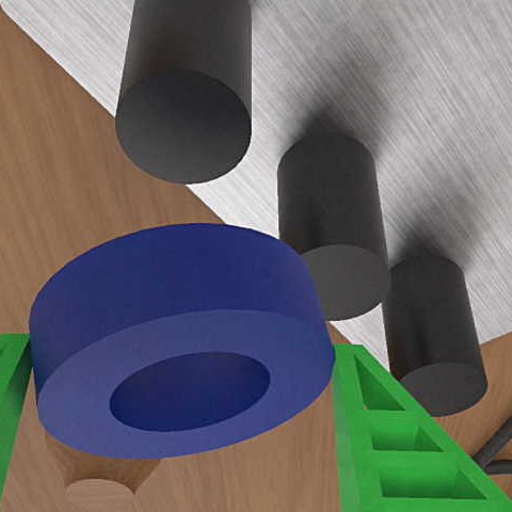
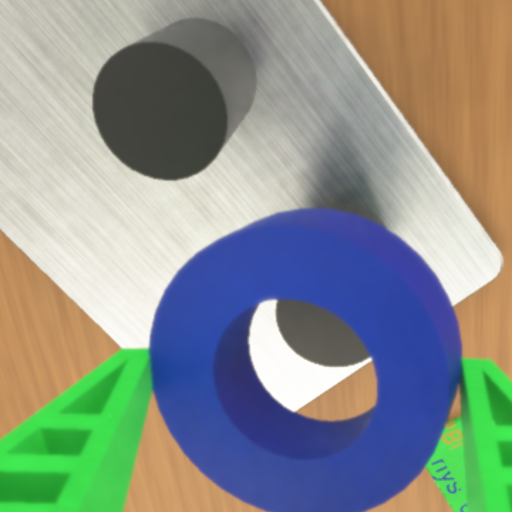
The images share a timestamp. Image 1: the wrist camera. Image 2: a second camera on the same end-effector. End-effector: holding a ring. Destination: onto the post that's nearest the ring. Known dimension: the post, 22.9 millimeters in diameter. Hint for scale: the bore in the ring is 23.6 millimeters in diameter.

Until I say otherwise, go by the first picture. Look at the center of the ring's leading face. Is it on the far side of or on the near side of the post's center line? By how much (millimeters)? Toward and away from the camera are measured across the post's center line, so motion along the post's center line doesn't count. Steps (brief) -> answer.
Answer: The first picture: leading end at (175, 314), post at (183, 130)
The second picture: leading end at (322, 350), post at (334, 316)
Let g be the gap along the axis, d the offset away from the first picture's camera, and s the offset to the right in the first picture
s ≈ 0.9 mm
In the first picture it looks 27.0 mm out along the axis: 0.59 g + 0.8 d = 27.0
In the second picture it looks 5.4 mm out along the axis: 0.43 g - 0.9 d + 0.02 s = 5.4
Solving: g = 32.7 mm, d = 9.6 mm
=> far side, 9.6 mm
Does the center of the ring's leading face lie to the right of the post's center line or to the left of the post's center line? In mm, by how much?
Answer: right, 0.9 mm
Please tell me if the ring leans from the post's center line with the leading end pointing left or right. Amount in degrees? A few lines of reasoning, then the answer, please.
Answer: Leading end at (175, 314)
10 mm back along its center line: (186, 370)
If it were straight, that would be at (171, 366)
The difference has a component of 15.5 px right
At about 6.88 px/mm, that's 15.5 / 6.88 = 2.3 mm
Its rear end leans asin(2.3 / 10) = 13° that way, so its leading end points left
=> left, 13°
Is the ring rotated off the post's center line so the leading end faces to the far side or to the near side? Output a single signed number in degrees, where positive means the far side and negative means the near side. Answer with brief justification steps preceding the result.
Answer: If it were straight, the ring would be seen about 49° from end-on
It's seen about 57° from end-on
Its rear end leans 57 - 49 = 8° to the far side, so its leading end points to the near side
=> -8
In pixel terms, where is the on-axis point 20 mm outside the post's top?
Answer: (177, 211)
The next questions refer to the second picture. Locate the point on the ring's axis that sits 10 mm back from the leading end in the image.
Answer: (302, 372)
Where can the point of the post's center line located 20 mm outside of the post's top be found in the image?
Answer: (327, 365)
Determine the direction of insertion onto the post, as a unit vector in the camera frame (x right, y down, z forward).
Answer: [0.00, -0.50, 0.86]
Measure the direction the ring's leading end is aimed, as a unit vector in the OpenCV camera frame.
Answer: [0.20, -0.36, 0.91]
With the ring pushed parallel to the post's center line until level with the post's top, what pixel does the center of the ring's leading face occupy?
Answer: (334, 269)
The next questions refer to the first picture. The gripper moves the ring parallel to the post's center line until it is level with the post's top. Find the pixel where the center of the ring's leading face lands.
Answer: (185, 176)
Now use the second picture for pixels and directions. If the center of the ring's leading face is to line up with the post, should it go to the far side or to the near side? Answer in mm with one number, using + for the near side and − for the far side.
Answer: -9.5
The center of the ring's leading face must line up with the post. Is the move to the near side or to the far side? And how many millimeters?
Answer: far side, 9.5 mm
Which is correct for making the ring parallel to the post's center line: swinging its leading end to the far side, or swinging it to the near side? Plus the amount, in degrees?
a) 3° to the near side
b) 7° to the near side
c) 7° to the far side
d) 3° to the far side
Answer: b
